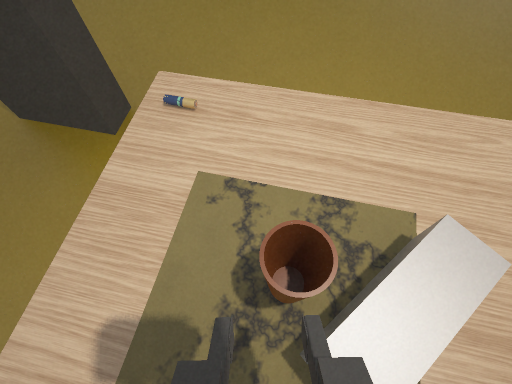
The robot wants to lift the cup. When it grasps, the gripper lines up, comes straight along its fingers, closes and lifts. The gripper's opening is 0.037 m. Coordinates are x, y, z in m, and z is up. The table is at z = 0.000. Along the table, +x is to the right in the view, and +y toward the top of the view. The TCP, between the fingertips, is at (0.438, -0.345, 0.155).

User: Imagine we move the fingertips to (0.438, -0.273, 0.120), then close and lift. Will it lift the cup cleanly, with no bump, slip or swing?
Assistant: No.

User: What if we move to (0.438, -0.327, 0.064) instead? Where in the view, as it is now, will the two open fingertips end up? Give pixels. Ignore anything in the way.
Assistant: (244, 309) and (287, 308)

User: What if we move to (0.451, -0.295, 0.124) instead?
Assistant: (258, 252) and (309, 250)
